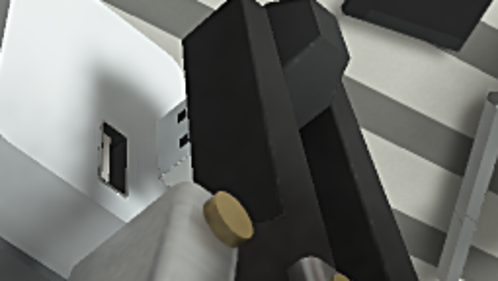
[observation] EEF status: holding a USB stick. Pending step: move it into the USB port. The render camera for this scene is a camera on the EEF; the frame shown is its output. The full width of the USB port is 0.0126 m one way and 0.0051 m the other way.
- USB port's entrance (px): (113,157)
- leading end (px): (167,157)
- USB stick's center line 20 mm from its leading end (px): (265,78)
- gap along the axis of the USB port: 7 mm
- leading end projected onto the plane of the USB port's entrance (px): (134,183)
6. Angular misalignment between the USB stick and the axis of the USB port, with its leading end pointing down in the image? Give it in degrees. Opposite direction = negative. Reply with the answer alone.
+1
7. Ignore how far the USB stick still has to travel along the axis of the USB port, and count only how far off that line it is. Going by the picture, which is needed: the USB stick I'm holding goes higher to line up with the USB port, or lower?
higher
